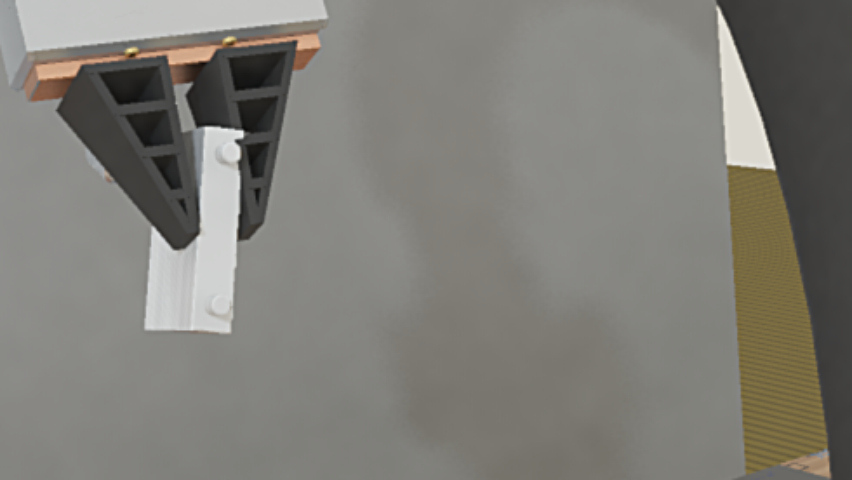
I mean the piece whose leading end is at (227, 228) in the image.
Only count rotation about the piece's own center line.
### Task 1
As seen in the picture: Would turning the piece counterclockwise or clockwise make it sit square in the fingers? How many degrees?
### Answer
Counterclockwise, 13.0°
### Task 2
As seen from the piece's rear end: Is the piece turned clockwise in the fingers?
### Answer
No
